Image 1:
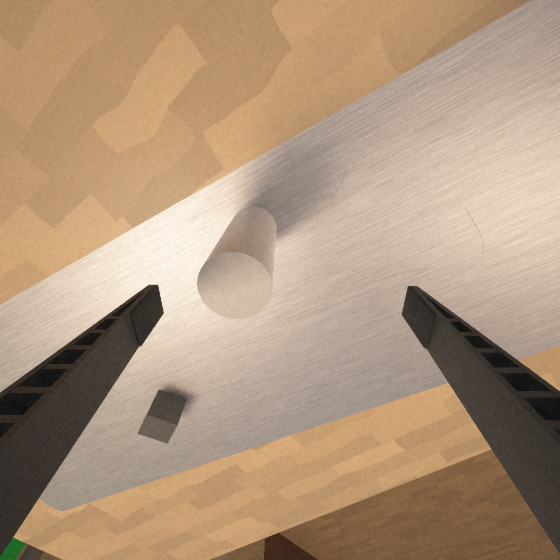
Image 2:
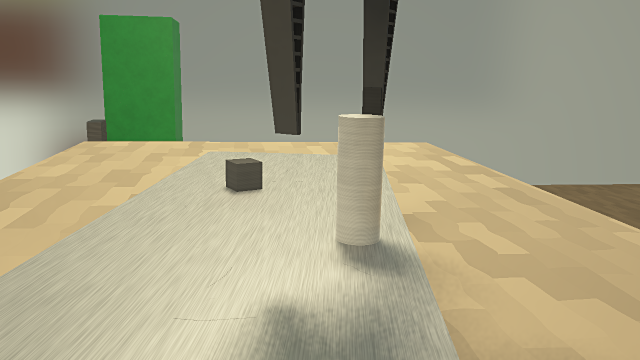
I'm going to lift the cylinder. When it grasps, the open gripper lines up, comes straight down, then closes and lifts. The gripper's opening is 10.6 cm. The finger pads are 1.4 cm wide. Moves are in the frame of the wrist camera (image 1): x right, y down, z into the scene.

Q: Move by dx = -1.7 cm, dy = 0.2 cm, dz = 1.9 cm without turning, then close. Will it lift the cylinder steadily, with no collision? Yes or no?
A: No
